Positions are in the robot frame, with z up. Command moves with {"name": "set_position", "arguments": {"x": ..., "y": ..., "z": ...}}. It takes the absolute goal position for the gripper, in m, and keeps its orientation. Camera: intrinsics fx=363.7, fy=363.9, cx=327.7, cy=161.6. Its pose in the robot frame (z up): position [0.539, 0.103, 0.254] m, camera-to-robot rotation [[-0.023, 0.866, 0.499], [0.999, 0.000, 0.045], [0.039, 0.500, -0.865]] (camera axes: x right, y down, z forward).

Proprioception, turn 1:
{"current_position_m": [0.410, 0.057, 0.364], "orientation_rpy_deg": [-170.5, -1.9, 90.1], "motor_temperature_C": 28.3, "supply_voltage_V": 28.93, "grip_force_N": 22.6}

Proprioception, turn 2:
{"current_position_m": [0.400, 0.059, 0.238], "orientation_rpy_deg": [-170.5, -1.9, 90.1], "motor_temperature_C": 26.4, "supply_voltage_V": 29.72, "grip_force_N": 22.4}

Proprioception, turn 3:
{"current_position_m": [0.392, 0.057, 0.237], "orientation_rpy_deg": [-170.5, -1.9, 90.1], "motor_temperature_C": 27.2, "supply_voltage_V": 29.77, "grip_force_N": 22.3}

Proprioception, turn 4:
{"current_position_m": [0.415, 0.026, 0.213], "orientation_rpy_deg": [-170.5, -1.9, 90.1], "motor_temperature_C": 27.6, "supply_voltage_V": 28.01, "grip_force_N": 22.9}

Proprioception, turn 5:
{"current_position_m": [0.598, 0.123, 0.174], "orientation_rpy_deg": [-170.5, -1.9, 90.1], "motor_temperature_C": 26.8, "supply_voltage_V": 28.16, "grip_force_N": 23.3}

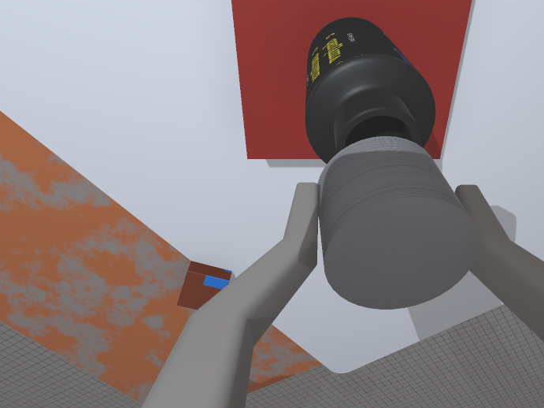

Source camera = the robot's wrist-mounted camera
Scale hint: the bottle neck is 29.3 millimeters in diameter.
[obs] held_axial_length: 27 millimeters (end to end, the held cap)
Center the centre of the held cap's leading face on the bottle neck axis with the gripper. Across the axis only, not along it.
{"name": "set_position", "arguments": {"x": 0.596, "y": 0.127, "z": 0.174}}
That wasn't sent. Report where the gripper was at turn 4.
[0.415, 0.026, 0.213]
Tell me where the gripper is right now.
[0.598, 0.123, 0.174]
